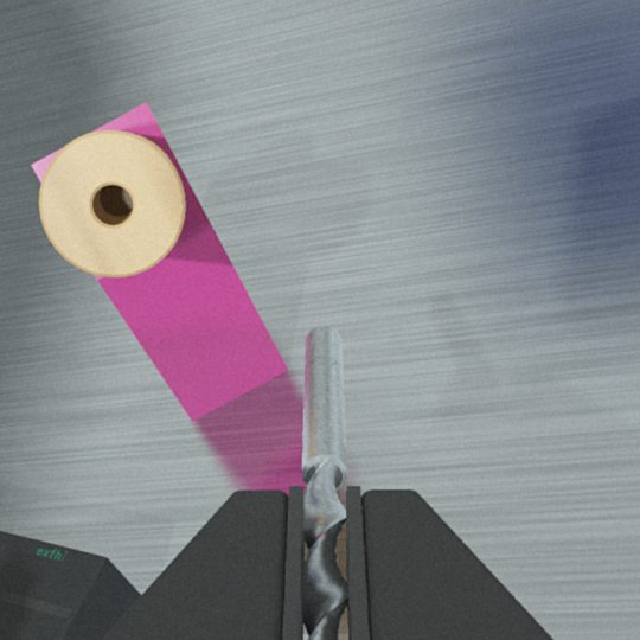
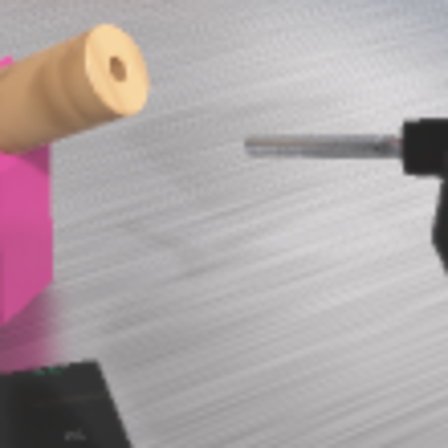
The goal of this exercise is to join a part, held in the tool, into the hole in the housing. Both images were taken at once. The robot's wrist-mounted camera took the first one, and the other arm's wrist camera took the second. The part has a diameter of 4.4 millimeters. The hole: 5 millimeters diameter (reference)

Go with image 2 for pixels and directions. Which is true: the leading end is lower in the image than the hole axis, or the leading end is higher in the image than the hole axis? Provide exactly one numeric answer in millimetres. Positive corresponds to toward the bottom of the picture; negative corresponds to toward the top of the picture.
21.9
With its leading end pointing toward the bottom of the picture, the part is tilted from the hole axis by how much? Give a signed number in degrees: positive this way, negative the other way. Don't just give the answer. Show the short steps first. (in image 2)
Leading end at [250, 145]
30 mm back along its center line: [383, 146]
If it were straight, that would be at [391, 103]
The difference has a component of 36.7 px toward the bottom of the picture
At about 5.73 px/mm, that's 36.7 / 5.73 = 6.4 mm
Its tail end leans asin(6.4 / 30) = 12° that way, so its leading end points toward the top of the picture
Answer: -12
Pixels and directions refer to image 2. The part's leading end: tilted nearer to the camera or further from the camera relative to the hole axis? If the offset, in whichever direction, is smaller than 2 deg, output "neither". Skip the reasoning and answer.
further
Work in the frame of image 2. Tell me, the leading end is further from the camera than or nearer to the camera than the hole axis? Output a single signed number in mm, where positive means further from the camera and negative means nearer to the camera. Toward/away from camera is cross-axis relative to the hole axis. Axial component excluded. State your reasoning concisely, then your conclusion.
Leading end at [250, 145], hole at [119, 69]
Gap along the axis ≈ 9.4 mm
Pushed straight in, it lands at [211, 156]
Its miss has a component of 58.5 px further from the camera
Scale that way ≈ 2.92 px/mm
Offset = 58.5 / 2.92 = 20.0 mm
Answer: 20.0
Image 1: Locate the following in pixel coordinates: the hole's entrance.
[112, 205]
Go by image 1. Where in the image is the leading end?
[323, 340]
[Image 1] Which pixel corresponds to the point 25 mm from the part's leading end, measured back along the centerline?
[324, 448]
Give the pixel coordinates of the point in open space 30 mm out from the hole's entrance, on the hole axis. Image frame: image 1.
[99, 224]
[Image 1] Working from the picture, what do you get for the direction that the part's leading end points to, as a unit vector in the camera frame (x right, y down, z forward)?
[0.04, -0.49, 0.87]
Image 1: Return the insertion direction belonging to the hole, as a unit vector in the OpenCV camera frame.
[-0.10, -0.24, 0.96]
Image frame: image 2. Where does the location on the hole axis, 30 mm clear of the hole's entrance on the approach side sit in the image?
[251, 18]
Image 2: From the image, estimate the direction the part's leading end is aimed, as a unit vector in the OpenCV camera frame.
[-0.61, 0.04, 0.79]
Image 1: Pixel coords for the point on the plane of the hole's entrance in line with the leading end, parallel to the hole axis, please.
[312, 327]
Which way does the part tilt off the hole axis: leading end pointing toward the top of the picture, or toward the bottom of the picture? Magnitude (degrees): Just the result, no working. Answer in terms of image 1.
15 deg up
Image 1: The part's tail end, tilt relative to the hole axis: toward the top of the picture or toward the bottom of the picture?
down
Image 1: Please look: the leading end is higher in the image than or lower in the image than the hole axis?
lower
